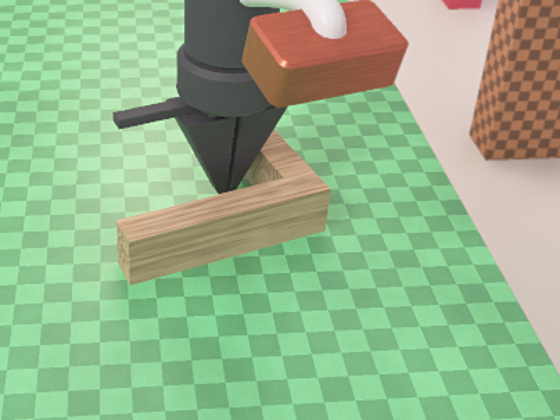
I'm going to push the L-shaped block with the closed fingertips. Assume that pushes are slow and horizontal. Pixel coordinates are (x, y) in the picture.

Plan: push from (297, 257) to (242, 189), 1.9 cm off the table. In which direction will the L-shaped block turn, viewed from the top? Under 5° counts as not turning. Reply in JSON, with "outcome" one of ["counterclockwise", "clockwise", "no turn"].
{"outcome": "no turn"}
